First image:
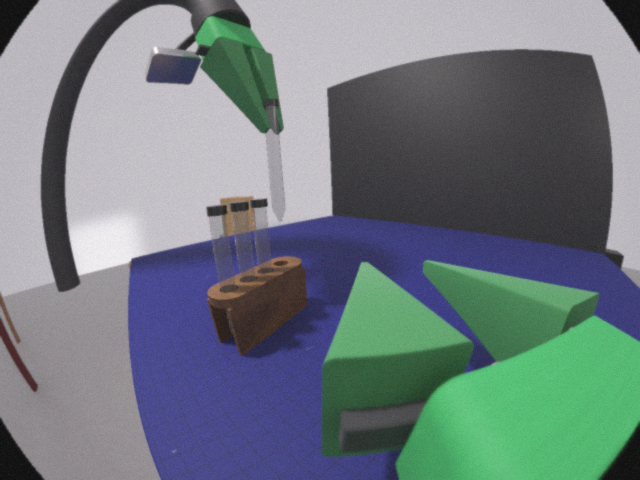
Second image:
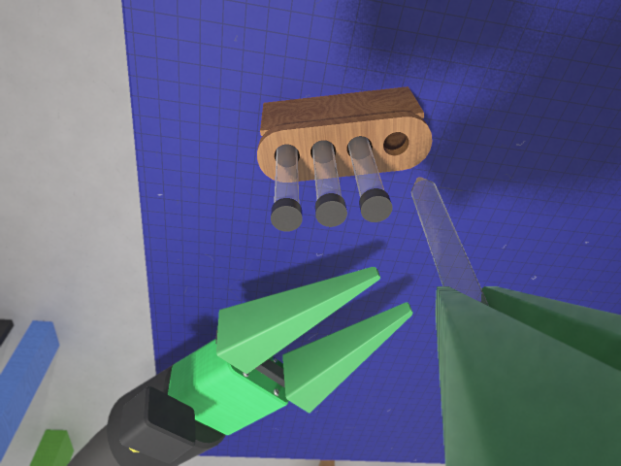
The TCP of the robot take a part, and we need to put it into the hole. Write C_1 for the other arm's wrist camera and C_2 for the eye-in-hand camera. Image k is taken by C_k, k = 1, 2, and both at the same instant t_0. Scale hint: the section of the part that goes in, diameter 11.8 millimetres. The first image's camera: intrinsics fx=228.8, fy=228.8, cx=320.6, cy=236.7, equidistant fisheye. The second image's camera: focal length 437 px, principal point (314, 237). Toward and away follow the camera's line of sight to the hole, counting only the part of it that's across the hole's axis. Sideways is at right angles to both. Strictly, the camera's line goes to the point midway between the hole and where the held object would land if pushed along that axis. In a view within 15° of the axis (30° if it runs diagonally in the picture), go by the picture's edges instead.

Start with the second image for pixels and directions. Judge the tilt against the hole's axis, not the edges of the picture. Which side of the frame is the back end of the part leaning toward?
Left

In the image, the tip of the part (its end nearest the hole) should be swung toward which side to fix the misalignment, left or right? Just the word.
left

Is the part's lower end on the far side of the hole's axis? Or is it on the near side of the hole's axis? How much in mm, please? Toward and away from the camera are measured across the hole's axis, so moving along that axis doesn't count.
2.0 mm to the far side

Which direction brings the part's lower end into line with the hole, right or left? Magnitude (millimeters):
3.5 mm left

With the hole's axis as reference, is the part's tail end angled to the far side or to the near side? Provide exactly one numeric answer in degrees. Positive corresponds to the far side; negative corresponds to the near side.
-1.8

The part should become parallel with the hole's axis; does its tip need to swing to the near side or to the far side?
Near side

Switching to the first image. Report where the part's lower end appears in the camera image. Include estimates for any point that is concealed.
(280, 221)

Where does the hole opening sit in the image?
(280, 263)

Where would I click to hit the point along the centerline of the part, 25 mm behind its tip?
(277, 192)

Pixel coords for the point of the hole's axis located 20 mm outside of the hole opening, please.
(278, 241)

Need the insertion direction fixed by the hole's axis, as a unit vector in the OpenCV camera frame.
[0.04, 0.97, 0.23]

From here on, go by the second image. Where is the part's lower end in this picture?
(419, 179)

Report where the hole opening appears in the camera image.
(396, 144)

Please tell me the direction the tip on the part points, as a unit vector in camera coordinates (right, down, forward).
[-0.01, -0.61, 0.79]

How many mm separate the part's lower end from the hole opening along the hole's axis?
38.0 mm

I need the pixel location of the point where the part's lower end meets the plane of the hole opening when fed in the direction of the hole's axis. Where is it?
(403, 144)

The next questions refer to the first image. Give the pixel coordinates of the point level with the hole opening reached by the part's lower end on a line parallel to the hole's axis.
(283, 262)
